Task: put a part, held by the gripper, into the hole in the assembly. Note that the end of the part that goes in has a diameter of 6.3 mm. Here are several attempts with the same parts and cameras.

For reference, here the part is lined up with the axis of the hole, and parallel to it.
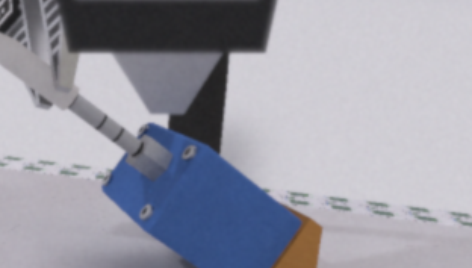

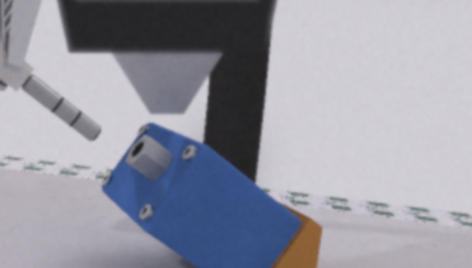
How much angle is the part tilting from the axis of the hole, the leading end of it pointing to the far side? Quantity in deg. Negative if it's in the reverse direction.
-7.5
